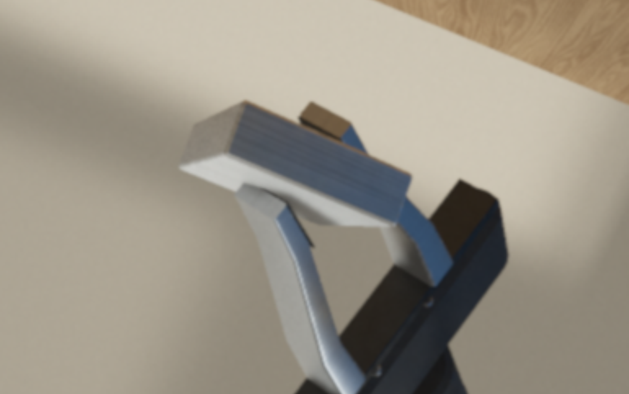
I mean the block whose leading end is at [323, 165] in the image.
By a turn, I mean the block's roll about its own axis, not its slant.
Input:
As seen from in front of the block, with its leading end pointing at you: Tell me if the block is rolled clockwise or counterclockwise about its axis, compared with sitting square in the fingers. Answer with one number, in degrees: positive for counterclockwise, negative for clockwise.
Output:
+19
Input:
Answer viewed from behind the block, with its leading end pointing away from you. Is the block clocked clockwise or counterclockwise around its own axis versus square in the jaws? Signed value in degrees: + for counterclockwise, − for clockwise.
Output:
-19
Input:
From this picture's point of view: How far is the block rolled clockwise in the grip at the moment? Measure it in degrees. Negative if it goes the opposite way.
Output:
-19
